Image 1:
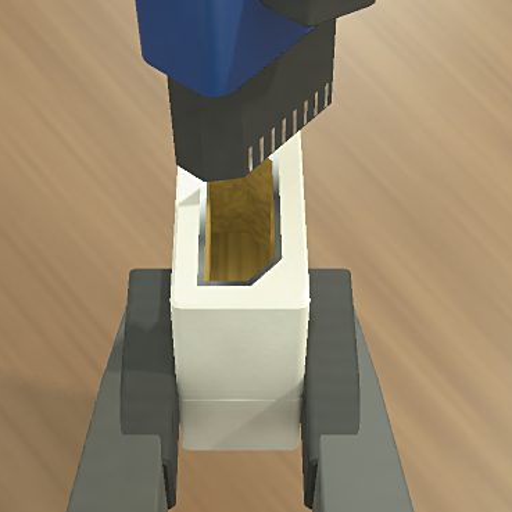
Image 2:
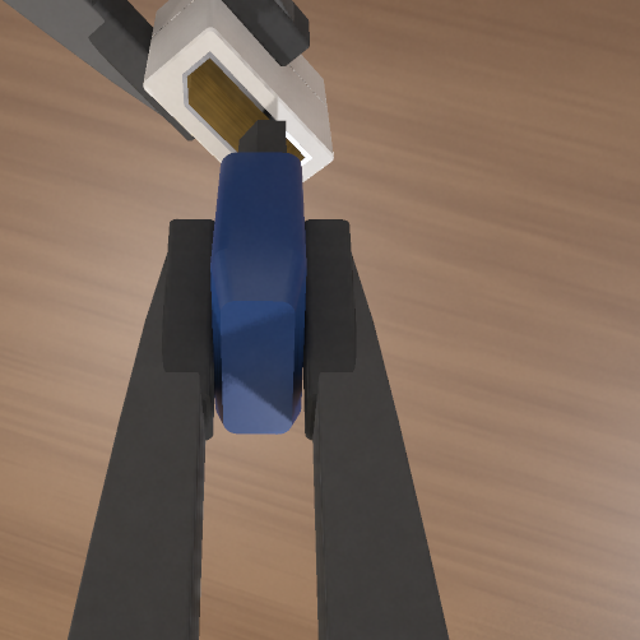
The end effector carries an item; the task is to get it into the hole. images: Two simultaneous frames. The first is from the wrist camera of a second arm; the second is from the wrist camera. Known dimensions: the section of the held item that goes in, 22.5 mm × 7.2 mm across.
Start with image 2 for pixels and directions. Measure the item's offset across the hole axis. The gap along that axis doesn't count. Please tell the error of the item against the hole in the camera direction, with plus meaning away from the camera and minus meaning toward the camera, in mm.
+8.2 mm
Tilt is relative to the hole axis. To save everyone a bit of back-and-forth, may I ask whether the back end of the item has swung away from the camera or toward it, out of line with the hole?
Toward
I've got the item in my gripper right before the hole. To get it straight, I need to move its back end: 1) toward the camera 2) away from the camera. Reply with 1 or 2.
2
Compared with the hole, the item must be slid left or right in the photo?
Left
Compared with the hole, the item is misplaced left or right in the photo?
Right
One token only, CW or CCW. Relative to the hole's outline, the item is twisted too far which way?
CW
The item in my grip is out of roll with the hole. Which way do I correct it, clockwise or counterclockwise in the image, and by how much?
Counterclockwise, by 41°.
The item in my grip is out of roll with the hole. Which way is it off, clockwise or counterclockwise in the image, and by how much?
Clockwise, by 41°.
